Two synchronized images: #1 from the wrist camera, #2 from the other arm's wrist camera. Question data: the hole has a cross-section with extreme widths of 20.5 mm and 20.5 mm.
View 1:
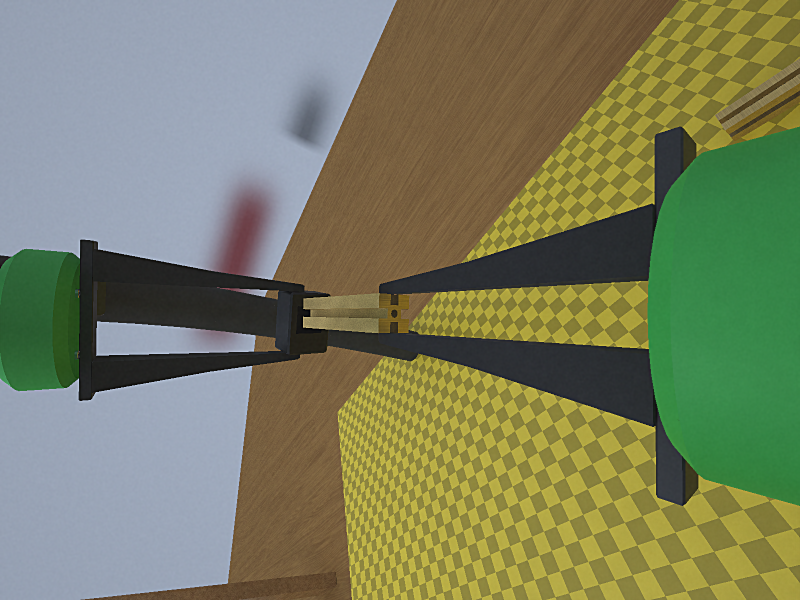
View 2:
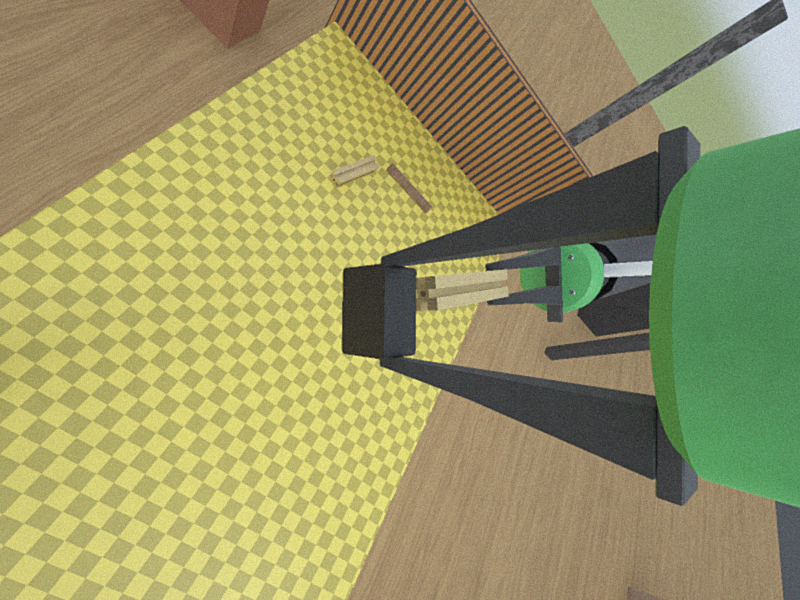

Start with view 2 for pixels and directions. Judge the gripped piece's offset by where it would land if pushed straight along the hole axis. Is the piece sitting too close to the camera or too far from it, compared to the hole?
Too close

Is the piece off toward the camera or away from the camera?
toward the camera

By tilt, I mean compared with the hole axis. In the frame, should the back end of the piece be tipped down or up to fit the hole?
down

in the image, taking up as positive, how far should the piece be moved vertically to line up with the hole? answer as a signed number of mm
-7.7 mm
